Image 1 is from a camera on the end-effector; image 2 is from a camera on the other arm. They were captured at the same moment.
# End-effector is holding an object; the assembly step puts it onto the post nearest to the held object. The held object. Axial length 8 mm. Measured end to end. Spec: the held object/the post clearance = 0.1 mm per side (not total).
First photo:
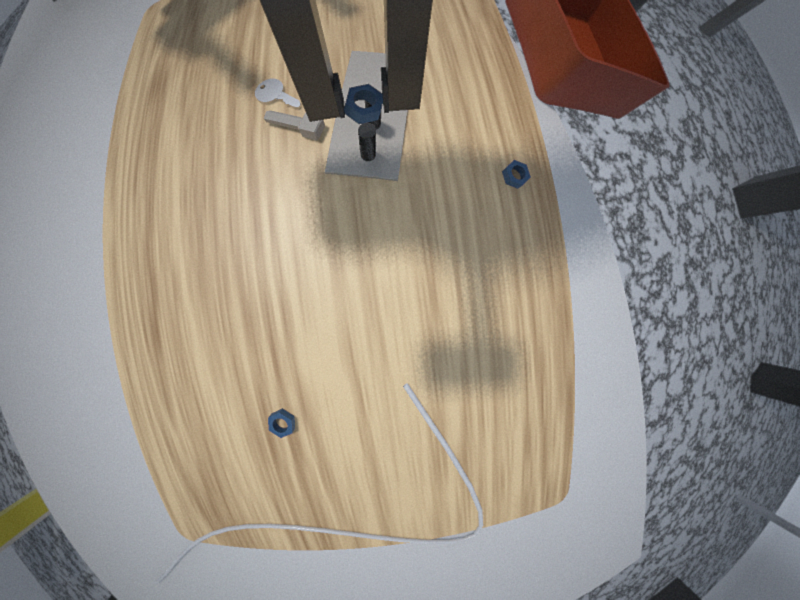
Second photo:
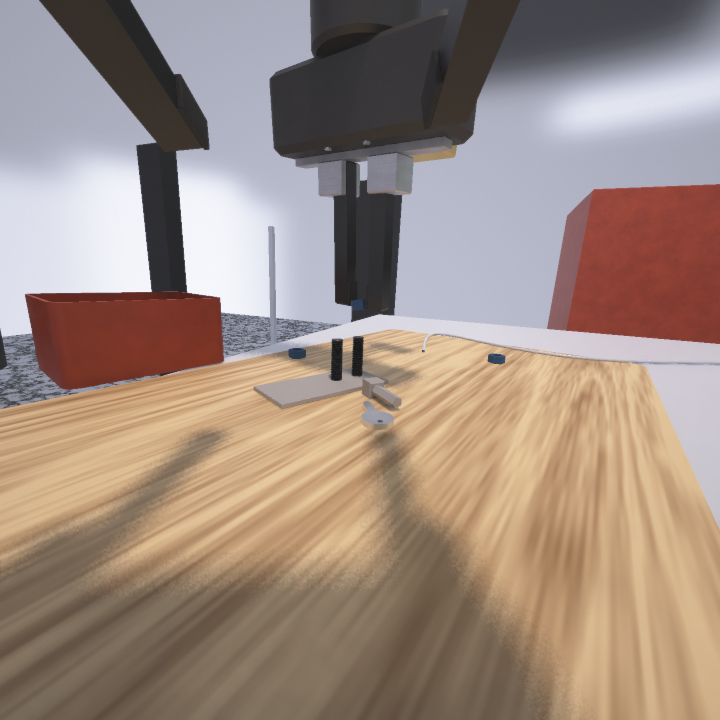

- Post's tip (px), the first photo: x=366, y=129
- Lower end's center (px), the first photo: x=362, y=108
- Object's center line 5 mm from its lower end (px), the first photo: x=363, y=103
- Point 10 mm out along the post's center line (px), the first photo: x=366, y=120
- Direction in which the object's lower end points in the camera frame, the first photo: [-0.25, 0.01, 0.97]
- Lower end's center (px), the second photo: x=361, y=309
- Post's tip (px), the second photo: x=358, y=337
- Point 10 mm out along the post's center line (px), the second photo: x=358, y=325
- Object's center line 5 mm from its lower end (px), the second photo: x=361, y=303
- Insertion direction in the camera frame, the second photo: [-0.04, 0.97, 0.24]
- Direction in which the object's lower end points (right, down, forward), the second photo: [0.12, 0.98, 0.16]
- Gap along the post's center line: 23.6 mm
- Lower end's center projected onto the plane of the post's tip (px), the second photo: x=360, y=337
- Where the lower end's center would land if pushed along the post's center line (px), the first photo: x=363, y=131
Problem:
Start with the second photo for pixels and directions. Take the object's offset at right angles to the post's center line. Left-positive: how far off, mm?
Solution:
-1.8 mm
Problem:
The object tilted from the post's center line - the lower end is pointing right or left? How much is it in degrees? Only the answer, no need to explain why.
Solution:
9.2 degrees right
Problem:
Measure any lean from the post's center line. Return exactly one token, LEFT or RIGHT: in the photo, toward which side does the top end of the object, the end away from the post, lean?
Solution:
LEFT
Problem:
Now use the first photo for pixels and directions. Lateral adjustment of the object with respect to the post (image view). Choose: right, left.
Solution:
Right
